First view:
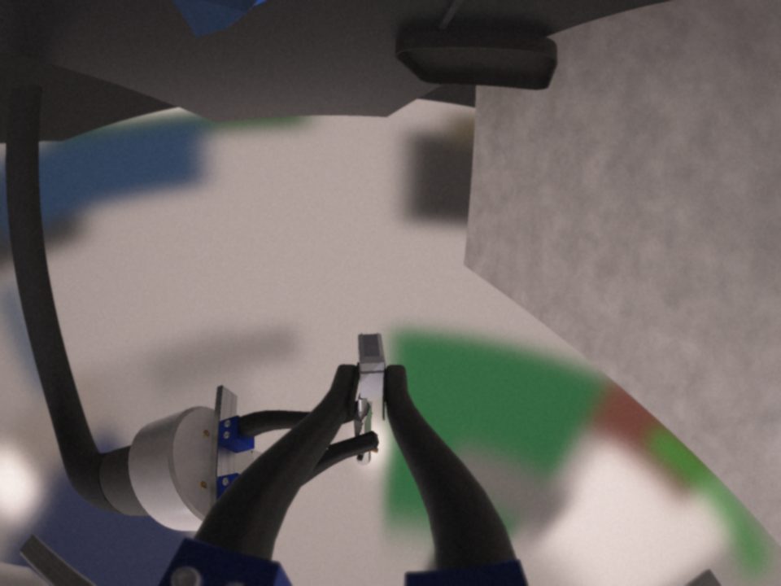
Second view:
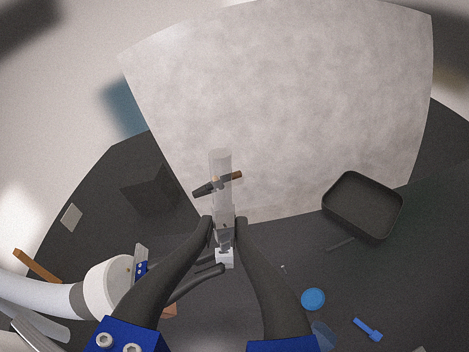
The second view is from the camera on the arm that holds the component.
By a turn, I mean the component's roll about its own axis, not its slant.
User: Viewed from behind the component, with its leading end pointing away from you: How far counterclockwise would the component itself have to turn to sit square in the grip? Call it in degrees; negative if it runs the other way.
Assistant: -30
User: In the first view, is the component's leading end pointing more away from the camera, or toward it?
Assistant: Toward
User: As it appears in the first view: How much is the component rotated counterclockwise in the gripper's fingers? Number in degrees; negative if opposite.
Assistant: -30
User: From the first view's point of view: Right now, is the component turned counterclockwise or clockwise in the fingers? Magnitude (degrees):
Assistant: Clockwise, 30 deg
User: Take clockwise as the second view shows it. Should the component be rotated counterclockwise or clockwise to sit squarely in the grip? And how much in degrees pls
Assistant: Clockwise, 30 deg
